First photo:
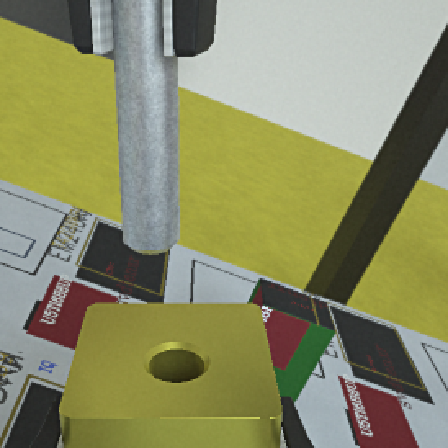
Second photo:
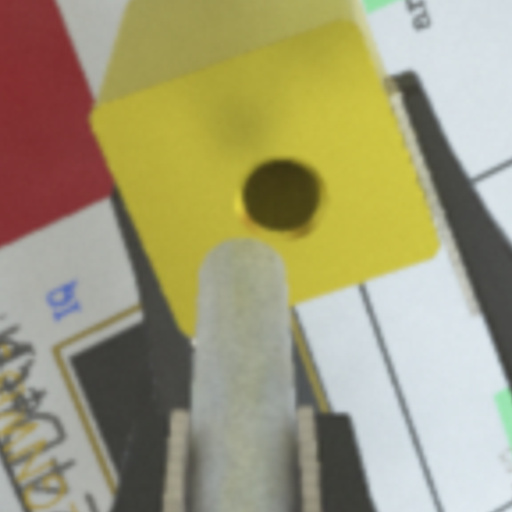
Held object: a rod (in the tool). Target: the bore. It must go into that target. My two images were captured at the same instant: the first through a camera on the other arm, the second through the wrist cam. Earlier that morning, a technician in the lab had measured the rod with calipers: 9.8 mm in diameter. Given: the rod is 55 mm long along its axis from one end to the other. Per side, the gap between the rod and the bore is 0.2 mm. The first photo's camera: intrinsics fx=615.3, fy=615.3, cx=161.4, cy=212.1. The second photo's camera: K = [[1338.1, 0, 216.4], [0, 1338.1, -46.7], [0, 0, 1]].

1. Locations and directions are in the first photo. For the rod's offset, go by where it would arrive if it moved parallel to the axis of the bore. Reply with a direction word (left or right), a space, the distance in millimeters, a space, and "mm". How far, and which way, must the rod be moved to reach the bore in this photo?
right 4.0 mm

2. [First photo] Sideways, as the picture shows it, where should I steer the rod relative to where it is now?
Further right

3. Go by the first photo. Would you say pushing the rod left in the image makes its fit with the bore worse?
Yes

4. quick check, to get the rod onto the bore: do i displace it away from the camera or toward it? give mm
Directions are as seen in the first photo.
toward the camera, 3.2 mm

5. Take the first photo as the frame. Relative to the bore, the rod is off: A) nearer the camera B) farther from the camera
B

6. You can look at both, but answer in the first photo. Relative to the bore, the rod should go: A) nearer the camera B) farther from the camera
A
